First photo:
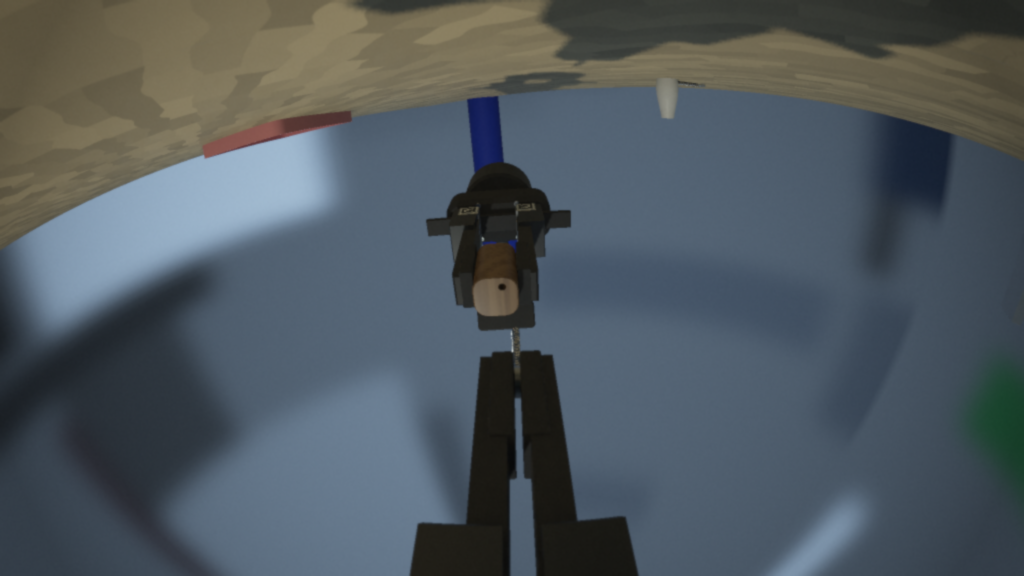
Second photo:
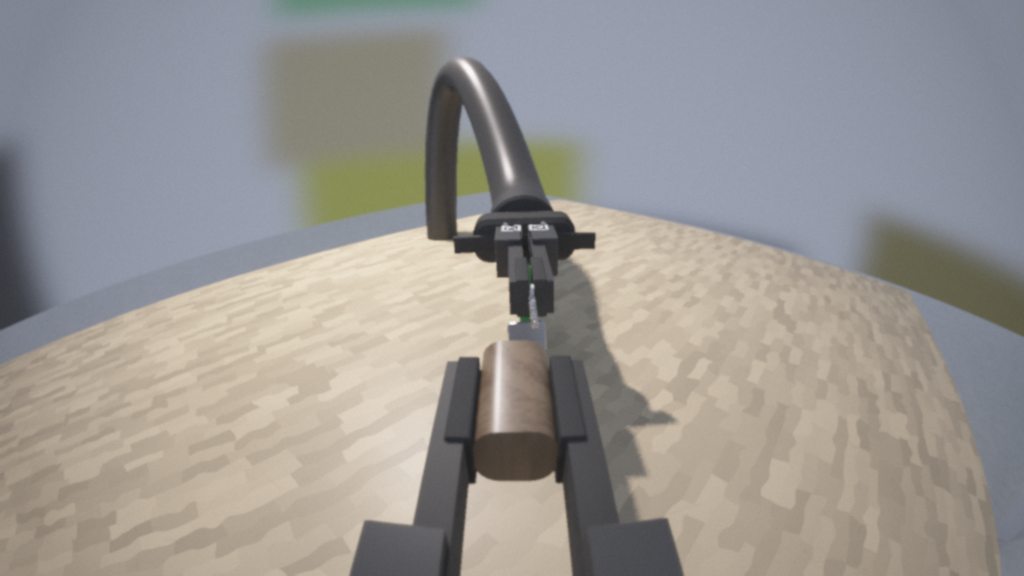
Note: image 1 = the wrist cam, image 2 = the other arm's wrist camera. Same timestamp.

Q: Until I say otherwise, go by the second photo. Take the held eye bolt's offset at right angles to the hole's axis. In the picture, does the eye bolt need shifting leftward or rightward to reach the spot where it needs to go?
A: It needs shifting leftward.
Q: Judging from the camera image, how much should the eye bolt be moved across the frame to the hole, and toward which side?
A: 6.7 mm toward the left
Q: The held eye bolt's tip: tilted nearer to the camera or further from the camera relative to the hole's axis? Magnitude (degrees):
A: Nearer, 3°
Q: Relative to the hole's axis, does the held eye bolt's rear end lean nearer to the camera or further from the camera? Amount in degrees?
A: Further, 3°
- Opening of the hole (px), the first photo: [502, 287]
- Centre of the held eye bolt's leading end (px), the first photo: [515, 330]
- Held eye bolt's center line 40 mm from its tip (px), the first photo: [517, 385]
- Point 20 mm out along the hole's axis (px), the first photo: [502, 305]
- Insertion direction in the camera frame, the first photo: [-0.02, -0.49, 0.87]
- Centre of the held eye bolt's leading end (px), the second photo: [535, 325]
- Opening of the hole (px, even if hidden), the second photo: [524, 377]
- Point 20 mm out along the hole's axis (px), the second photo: [523, 351]
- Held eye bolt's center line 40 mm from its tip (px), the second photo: [531, 293]
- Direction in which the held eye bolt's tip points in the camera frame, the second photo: [0.00, 0.40, -0.92]
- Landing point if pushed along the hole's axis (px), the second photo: [539, 377]
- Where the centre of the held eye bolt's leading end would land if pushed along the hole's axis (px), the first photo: [513, 286]
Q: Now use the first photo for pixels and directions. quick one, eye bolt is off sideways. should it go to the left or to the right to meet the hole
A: to the left
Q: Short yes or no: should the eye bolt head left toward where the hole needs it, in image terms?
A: Yes
